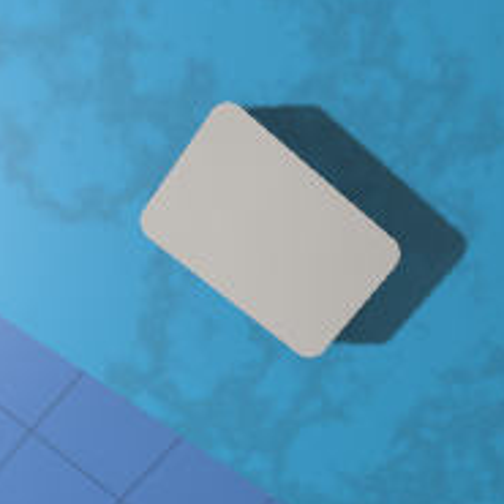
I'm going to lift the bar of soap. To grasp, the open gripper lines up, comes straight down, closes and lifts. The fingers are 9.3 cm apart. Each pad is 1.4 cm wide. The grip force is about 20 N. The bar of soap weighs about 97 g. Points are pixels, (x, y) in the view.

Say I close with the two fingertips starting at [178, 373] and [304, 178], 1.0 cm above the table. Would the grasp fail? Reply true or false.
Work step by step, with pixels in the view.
Way in: a finger hits the bar of soap at [295, 165].
Answer: true
